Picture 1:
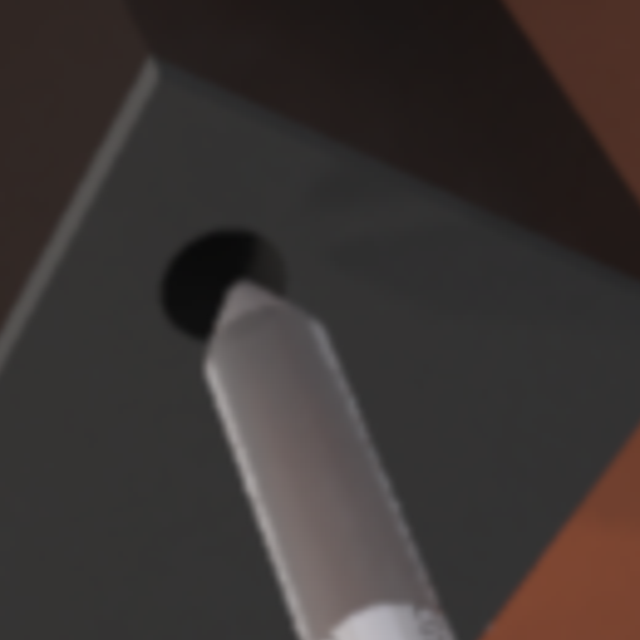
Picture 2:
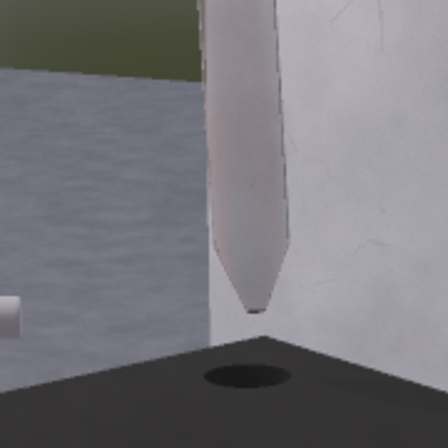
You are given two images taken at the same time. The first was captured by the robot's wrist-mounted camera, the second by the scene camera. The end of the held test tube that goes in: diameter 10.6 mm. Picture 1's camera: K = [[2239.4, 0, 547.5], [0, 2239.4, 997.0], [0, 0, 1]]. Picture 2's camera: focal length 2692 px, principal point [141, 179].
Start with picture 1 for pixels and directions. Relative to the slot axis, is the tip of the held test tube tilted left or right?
right
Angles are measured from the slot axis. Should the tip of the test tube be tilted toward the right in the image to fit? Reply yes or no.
no
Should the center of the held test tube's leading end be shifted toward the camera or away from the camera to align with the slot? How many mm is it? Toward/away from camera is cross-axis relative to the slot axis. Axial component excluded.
away, 4.2 mm
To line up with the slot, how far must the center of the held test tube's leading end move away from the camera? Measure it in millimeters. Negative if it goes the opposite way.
4.2
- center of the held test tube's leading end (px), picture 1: [244, 296]
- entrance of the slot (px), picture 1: [223, 286]
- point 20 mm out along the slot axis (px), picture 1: [286, 419]
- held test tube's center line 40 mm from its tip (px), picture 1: [356, 587]
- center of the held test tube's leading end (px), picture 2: [255, 311]
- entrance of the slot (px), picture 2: [247, 376]
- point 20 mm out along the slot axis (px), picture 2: [245, 234]
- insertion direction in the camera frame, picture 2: [0.02, 0.98, 0.20]
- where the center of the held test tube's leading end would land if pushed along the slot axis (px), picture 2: [256, 367]
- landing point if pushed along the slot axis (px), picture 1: [219, 244]
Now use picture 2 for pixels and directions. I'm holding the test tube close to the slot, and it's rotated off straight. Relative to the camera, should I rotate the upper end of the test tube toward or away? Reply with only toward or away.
toward
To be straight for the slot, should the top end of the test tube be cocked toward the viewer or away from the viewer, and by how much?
Toward the viewer, 2°
